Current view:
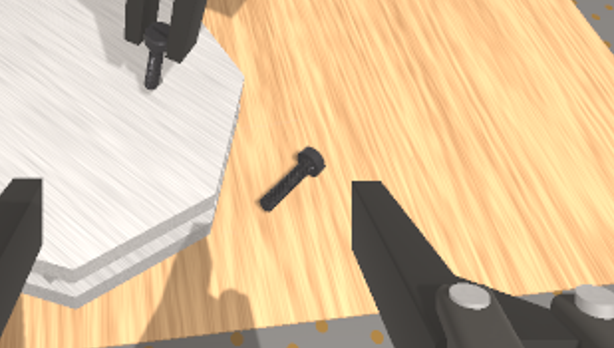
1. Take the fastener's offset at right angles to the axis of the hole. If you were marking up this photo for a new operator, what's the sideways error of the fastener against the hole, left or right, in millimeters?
Left, 1.2 mm

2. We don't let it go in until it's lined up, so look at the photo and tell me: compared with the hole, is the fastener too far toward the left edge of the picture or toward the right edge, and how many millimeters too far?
Toward the left edge, 1.2 mm

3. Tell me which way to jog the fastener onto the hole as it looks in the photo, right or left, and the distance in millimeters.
Right, 1.2 millimeters

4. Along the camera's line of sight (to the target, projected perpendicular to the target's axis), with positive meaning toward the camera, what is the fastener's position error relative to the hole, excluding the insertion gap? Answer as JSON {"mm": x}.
{"mm": 7.0}

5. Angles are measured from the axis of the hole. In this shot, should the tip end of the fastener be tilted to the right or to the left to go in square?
It should be tilted to the right.

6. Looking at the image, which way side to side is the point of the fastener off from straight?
Left

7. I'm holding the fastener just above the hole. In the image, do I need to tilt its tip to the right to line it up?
Yes
